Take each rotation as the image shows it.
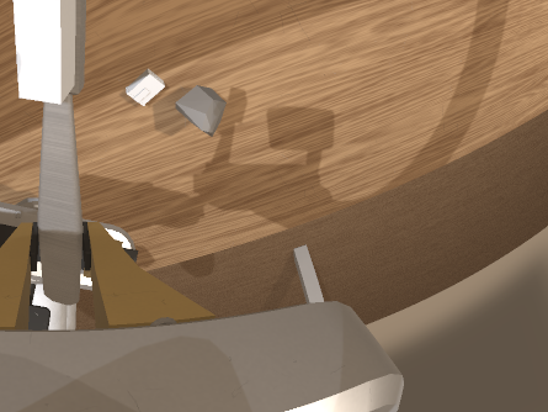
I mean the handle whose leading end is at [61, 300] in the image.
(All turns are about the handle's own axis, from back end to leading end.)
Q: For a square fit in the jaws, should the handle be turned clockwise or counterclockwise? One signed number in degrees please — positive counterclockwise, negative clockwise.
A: 19.7
